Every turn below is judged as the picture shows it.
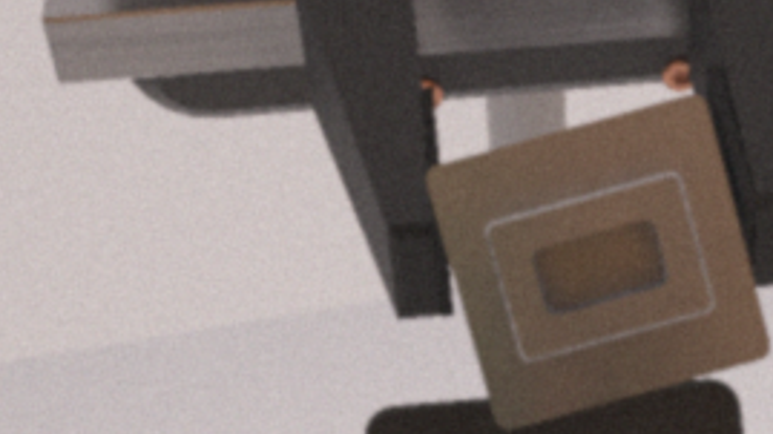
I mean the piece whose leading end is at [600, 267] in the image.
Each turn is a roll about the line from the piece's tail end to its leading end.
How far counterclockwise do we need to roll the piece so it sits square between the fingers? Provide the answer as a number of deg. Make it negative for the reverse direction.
-10.7
